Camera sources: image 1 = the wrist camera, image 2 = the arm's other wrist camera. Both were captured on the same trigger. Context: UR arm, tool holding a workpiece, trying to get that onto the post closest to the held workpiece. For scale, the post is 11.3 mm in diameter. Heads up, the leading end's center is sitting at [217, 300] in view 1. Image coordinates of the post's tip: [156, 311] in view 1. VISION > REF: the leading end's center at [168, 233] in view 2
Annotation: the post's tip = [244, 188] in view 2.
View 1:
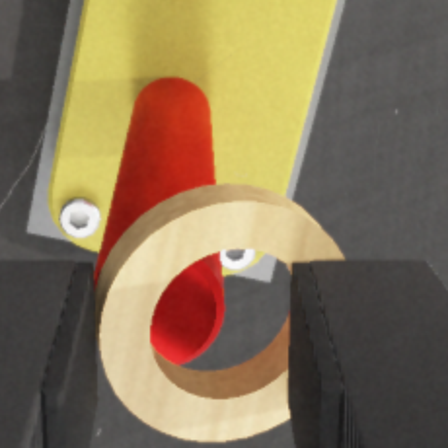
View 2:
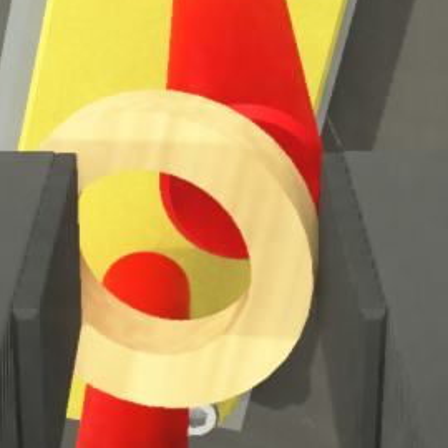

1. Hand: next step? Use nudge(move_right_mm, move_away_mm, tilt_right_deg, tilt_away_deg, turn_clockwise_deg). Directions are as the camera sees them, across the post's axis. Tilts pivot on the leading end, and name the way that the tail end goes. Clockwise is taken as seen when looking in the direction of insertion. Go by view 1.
nudge(-4.9, 2.2, -13, -1, 0)
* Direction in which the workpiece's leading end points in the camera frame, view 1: [-0.23, -0.28, 0.93]
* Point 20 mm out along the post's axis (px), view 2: [259, 364]
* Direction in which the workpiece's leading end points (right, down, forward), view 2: [0.23, -0.25, 0.94]
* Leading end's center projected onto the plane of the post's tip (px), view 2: [169, 216]
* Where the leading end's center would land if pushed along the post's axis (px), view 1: [216, 287]
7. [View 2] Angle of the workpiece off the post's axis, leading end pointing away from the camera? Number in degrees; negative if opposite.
1
